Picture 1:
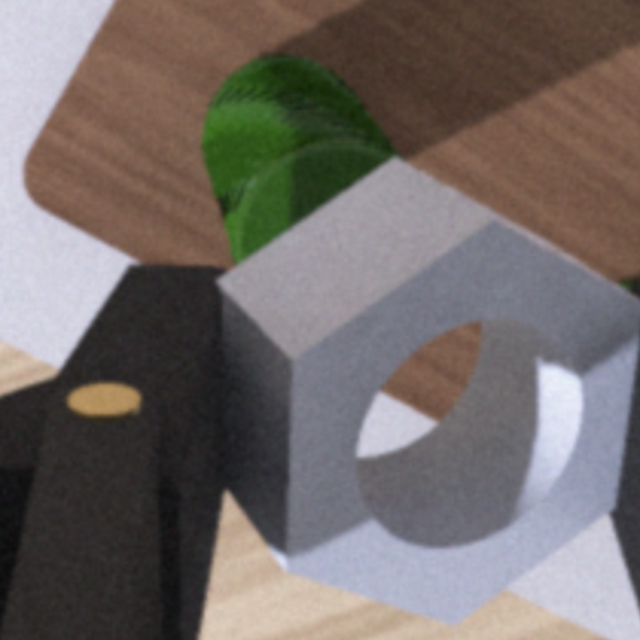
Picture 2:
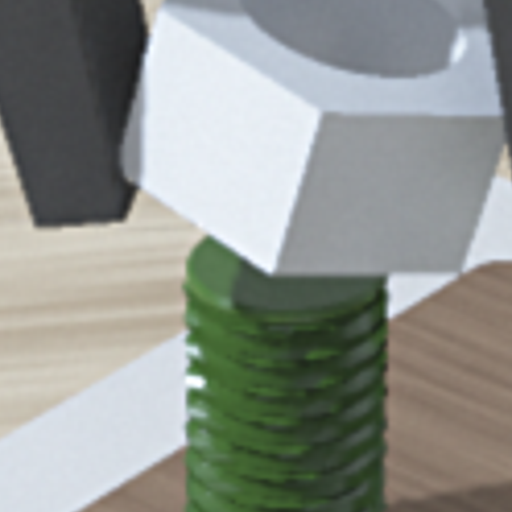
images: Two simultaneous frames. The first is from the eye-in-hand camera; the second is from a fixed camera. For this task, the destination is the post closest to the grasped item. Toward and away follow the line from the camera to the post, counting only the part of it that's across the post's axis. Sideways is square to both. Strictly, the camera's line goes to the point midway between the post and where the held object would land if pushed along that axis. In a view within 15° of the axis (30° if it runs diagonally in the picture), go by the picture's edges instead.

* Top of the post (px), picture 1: [334, 241]
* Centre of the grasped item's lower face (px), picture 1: [381, 354]
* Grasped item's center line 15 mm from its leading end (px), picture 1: [460, 426]
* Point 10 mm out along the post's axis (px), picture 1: [353, 278]
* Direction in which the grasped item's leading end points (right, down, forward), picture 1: [-0.41, -0.43, 0.80]
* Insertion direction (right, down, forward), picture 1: [-0.17, -0.45, 0.87]
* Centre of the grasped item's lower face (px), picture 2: [303, 175]
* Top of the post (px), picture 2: [286, 260]
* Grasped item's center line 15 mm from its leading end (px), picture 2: [345, 35]
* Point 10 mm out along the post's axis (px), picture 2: [287, 167]
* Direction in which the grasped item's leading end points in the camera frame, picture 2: [-0.21, 0.82, 0.54]
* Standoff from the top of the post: 0.0128 m
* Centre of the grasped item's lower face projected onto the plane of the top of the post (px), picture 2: [301, 296]
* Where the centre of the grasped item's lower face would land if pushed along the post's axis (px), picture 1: [356, 301]
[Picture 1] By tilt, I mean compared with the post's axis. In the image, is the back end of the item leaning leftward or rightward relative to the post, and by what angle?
Rightward, 13°
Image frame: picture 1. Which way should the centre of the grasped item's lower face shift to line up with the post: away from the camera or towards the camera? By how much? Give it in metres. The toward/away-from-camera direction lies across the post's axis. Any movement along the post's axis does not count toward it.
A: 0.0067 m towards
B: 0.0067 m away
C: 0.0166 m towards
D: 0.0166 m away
A
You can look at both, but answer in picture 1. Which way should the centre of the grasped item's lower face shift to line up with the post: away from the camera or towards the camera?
Towards
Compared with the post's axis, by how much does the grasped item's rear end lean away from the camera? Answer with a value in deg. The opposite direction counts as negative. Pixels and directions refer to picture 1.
7
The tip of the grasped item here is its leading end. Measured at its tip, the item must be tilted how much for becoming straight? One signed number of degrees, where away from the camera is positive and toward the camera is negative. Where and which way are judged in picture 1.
+7°
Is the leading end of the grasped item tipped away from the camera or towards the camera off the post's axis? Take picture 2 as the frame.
Away
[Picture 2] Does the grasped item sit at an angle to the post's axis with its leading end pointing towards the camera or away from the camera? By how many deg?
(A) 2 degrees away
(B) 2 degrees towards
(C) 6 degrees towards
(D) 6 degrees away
A
